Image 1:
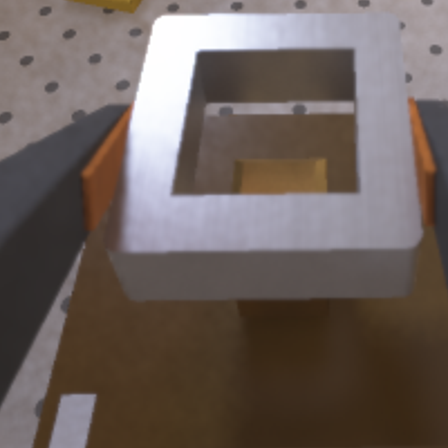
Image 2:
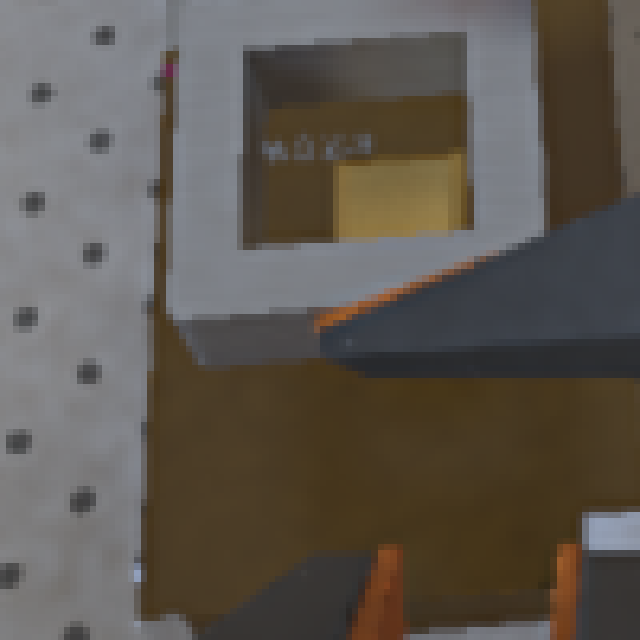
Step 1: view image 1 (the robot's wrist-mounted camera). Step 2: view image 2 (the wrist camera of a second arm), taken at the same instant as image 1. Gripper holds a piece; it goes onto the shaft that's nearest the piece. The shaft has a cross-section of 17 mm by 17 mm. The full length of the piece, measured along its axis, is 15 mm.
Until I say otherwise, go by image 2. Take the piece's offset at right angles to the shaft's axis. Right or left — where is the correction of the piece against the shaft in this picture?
Right

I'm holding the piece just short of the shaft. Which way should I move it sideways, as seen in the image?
Right.

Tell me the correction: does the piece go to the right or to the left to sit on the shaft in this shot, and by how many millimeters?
To the right, 2 millimeters
